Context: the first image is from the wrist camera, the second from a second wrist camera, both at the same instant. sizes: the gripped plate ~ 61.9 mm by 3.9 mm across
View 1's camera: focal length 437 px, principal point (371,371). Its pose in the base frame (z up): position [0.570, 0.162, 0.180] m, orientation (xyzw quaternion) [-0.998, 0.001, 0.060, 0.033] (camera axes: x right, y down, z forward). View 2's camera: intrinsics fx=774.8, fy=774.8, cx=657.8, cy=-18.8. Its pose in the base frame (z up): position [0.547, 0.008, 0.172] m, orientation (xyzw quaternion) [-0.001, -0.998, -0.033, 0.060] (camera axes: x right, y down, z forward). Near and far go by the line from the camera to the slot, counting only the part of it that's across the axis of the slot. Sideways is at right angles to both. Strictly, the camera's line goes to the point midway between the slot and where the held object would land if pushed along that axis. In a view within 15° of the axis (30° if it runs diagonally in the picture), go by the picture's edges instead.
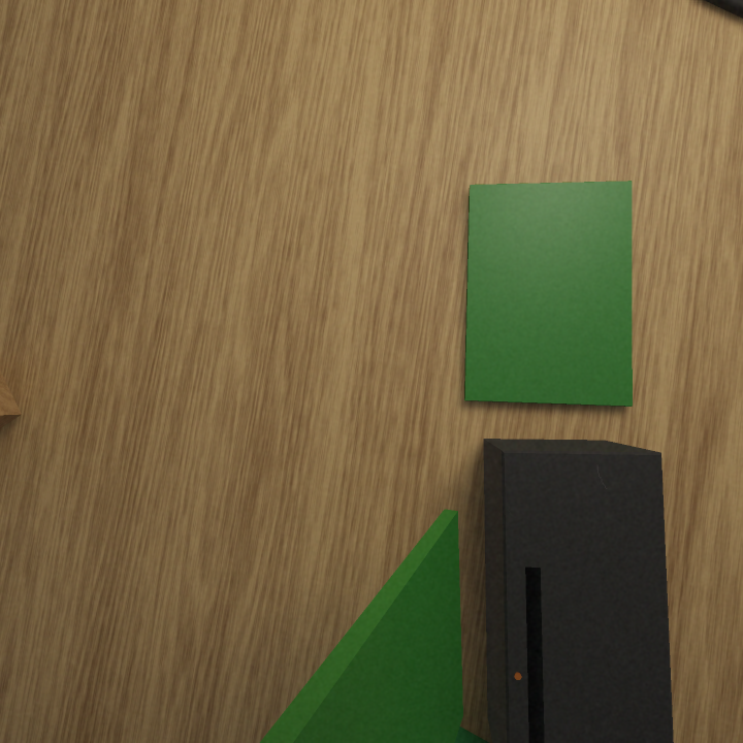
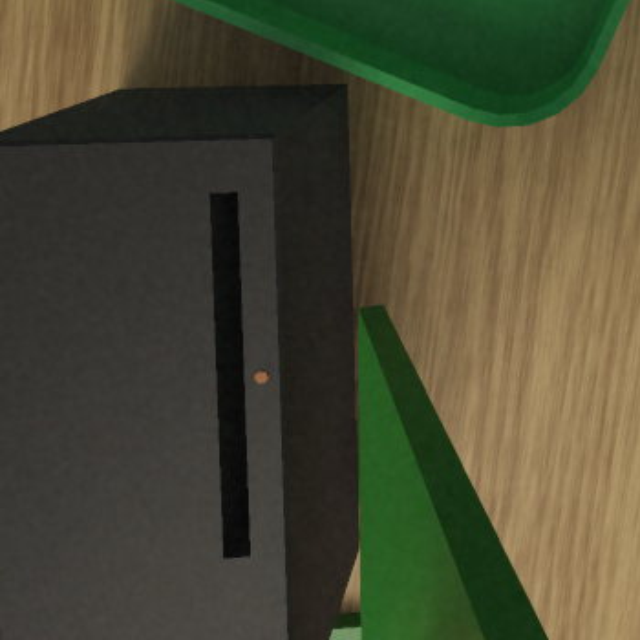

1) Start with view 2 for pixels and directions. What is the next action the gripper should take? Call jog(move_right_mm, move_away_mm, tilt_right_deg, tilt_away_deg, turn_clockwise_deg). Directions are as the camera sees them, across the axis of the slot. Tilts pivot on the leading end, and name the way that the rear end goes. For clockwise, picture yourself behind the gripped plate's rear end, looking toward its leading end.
jog(-29.7, -6.2, -13, 18, 0)
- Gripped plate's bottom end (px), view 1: (454,613)
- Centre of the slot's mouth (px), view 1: (535,677)
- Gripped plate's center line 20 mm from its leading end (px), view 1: (431,661)
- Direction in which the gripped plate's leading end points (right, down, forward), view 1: [0.45, -0.10, 0.89]
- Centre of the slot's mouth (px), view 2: (230,378)
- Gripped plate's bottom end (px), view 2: (372,502)
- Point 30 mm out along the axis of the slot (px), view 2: (128,514)
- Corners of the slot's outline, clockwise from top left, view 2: (209,193), (237,192), (250,556), (223,558)
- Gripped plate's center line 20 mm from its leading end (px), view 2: (389,573)
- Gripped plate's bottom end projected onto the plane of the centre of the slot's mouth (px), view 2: (380,478)
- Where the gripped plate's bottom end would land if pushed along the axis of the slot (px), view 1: (452,604)
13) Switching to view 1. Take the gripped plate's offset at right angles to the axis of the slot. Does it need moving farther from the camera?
Yes.
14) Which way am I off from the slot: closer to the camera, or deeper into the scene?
Closer to the camera.
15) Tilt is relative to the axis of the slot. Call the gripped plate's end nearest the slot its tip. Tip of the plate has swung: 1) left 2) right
2
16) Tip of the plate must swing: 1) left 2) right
1
